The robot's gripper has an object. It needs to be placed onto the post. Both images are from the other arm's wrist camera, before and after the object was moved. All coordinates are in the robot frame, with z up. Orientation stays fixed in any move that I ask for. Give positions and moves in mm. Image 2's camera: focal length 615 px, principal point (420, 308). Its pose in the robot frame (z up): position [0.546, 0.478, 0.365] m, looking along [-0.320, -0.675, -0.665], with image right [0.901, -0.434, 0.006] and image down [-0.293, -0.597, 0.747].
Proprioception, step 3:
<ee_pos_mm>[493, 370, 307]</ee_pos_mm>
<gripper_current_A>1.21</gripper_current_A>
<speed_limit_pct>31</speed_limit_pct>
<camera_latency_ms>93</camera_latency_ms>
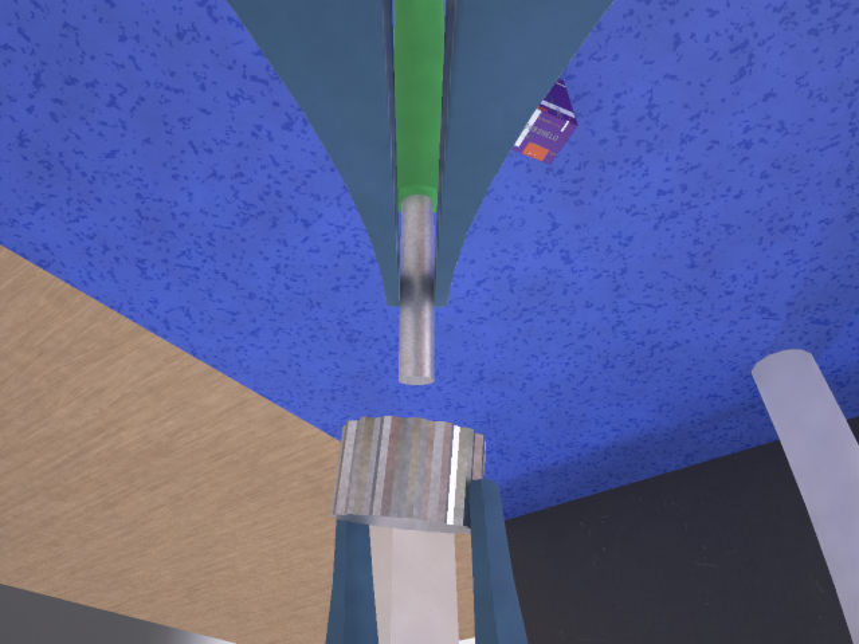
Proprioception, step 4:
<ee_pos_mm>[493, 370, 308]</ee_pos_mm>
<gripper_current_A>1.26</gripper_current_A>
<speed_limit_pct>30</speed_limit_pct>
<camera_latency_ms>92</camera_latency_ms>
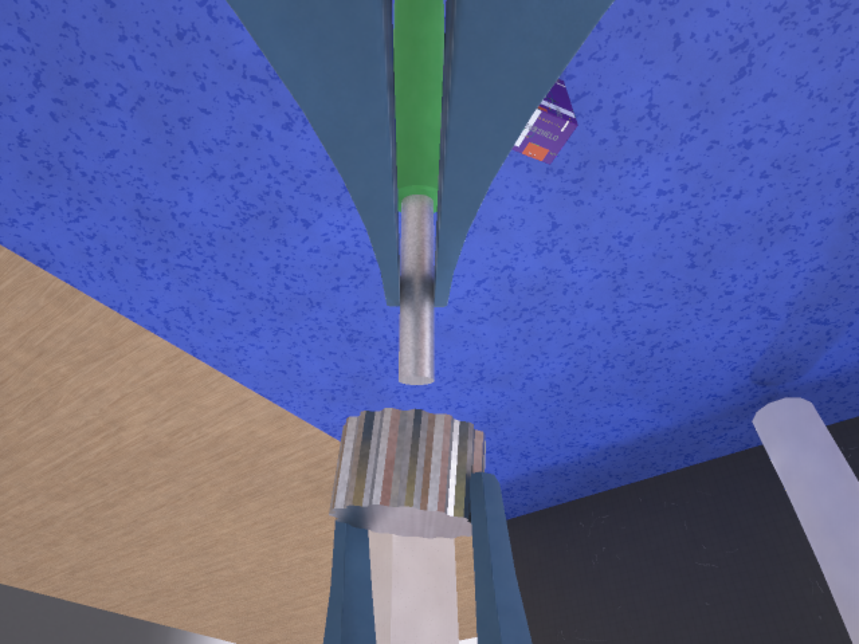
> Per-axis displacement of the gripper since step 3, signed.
[0, 0, 1]
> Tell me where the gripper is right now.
[493, 370, 308]
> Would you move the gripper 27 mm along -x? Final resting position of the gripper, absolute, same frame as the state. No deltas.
[466, 370, 308]
